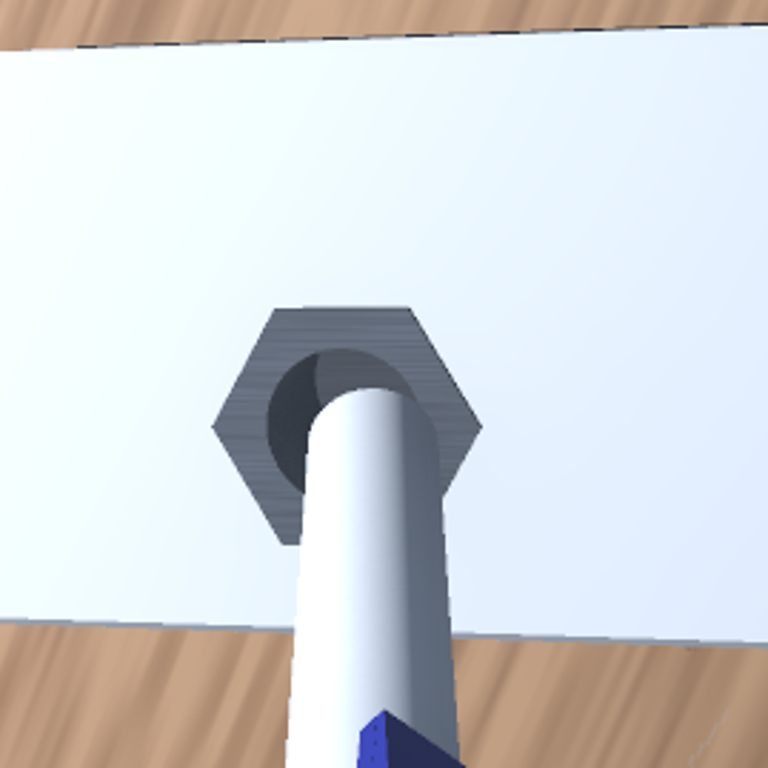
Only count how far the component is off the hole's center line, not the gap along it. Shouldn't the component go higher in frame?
Yes

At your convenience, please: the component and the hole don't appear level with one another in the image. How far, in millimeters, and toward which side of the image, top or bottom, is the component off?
Toward the bottom, 1.4 mm

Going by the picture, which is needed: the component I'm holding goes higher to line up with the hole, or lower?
higher

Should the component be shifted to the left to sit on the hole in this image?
Yes

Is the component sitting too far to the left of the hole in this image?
No

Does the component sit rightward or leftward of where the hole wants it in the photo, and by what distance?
Rightward, 3.9 mm

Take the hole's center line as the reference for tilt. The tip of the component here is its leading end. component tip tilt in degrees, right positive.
-10

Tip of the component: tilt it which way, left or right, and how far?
10° to the right

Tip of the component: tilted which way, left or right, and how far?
10° to the left

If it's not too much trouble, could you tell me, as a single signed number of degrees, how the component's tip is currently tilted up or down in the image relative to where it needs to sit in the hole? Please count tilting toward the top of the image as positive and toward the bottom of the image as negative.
+17°

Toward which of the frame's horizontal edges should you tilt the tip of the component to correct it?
Toward the bottom edge
